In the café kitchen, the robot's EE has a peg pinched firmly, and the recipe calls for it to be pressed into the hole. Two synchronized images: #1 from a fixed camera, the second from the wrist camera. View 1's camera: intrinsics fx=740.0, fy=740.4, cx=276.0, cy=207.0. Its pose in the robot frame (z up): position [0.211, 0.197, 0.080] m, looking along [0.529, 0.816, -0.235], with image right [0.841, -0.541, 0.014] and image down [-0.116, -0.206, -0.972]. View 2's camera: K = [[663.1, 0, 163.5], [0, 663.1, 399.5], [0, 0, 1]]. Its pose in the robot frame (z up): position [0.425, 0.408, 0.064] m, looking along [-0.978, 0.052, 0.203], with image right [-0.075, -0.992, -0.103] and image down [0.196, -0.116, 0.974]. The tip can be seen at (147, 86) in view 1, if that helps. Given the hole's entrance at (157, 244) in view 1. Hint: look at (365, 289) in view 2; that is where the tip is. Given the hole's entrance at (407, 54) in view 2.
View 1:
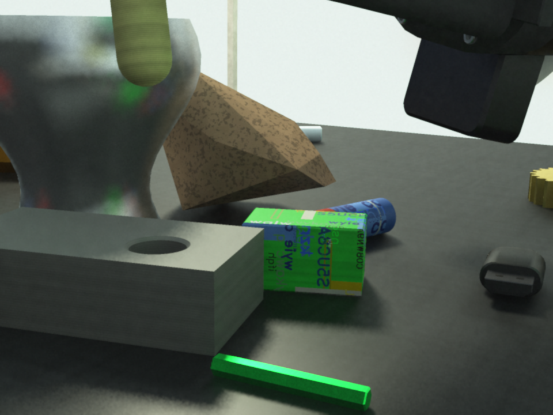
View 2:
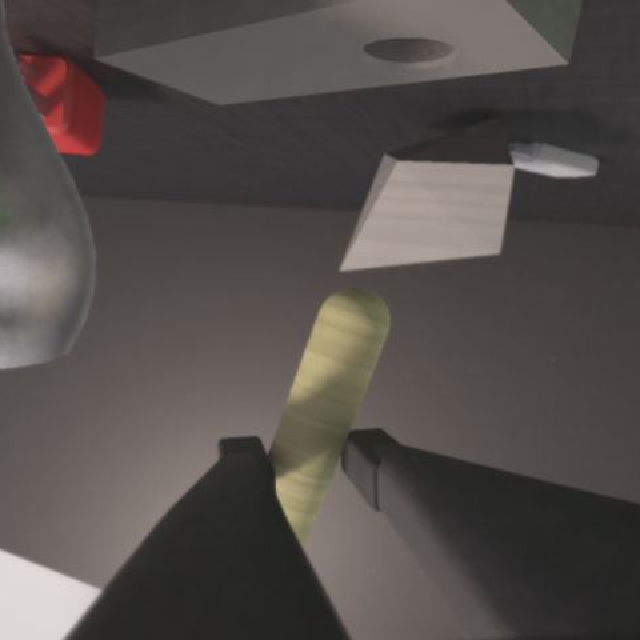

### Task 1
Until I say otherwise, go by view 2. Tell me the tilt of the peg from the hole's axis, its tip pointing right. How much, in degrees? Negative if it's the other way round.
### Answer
11
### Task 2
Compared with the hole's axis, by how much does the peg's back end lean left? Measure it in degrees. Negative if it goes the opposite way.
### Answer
11
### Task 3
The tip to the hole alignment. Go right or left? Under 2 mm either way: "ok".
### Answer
ok
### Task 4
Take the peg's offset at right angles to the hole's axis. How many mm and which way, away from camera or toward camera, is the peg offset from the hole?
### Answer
1.6 mm away from the camera.
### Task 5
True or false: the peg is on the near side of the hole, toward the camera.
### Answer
False
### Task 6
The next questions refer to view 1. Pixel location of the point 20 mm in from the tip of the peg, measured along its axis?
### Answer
(139, 7)
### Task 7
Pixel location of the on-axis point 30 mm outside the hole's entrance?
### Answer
(155, 135)
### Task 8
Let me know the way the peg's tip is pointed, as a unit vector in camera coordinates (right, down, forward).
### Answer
[0.10, 0.99, 0.07]
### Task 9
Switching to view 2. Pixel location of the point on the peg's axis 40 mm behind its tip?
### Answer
(297, 471)
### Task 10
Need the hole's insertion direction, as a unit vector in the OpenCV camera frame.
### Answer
[0.10, -0.97, -0.20]
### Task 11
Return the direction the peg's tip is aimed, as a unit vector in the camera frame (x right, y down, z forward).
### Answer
[0.30, -0.93, -0.22]
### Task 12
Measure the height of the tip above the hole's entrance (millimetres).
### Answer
42.9 mm
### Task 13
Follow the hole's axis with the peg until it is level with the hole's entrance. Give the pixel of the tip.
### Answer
(403, 57)
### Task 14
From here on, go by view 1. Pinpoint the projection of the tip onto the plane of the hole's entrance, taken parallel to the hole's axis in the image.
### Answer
(151, 245)
